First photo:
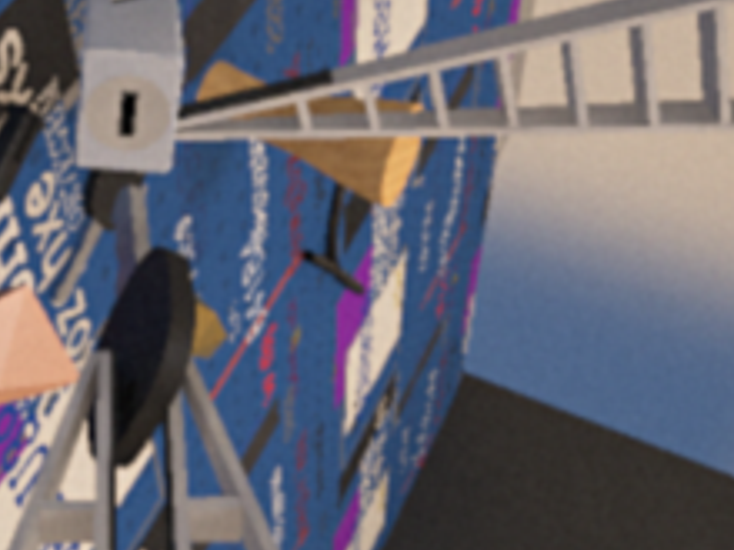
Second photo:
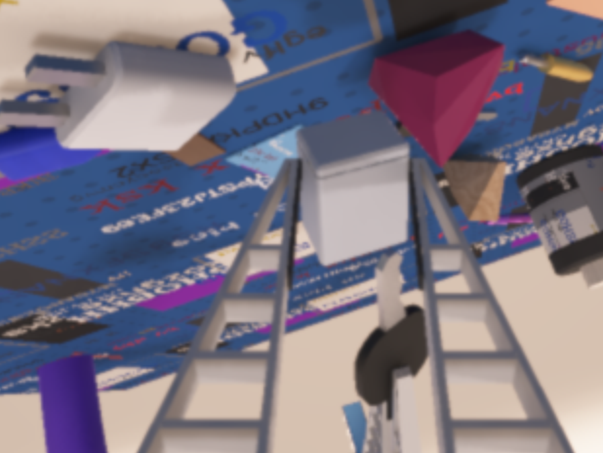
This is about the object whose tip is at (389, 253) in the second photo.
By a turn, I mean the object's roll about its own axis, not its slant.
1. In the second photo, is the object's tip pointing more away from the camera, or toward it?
toward
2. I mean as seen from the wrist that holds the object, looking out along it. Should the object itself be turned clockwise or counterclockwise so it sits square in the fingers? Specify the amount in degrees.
counterclockwise, 25 deg
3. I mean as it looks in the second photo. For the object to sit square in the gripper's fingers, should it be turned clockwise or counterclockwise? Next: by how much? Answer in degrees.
clockwise, 25 deg
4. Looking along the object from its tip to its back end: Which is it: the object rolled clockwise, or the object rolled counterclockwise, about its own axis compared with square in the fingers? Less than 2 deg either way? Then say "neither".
counterclockwise
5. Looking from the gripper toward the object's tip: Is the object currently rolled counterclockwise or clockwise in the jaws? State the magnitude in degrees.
clockwise, 25 deg
